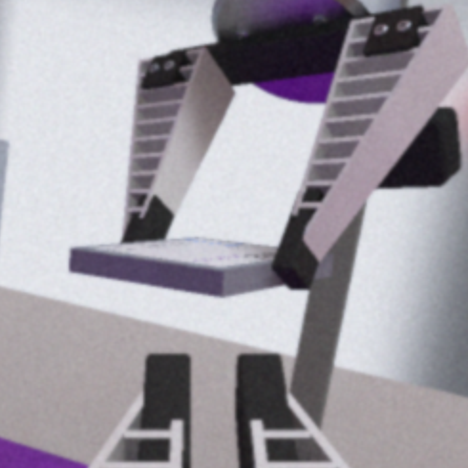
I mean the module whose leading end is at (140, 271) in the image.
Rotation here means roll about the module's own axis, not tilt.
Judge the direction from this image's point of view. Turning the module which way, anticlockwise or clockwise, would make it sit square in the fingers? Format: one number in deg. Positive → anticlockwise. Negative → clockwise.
6

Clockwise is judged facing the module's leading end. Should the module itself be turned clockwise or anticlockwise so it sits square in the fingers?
anticlockwise
